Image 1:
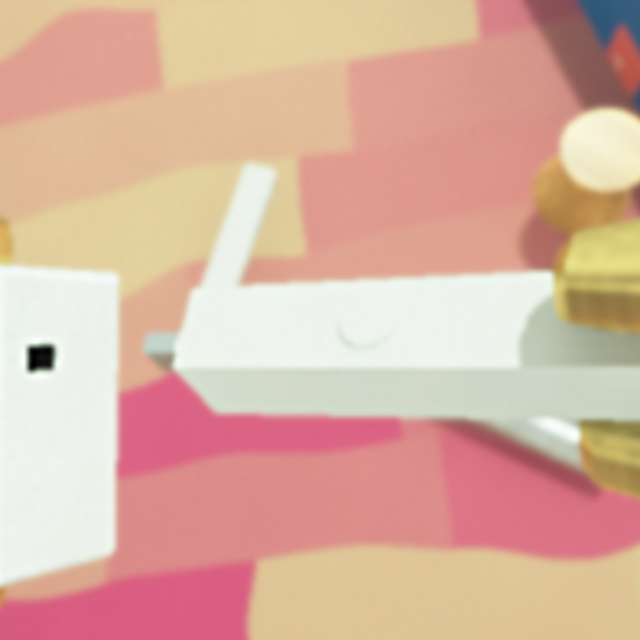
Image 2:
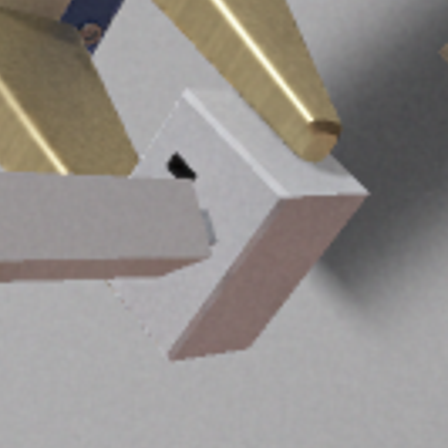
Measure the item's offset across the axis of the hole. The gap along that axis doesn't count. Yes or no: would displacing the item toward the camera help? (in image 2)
No
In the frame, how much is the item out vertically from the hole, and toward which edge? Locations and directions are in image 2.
6.8 mm, toward the bottom edge
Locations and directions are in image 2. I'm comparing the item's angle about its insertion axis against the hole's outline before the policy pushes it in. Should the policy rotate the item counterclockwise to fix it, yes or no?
Yes.
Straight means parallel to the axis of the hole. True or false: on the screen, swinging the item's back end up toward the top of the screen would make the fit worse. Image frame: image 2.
True
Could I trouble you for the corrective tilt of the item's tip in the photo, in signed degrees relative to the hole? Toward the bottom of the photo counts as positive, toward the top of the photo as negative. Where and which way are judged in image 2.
-3°
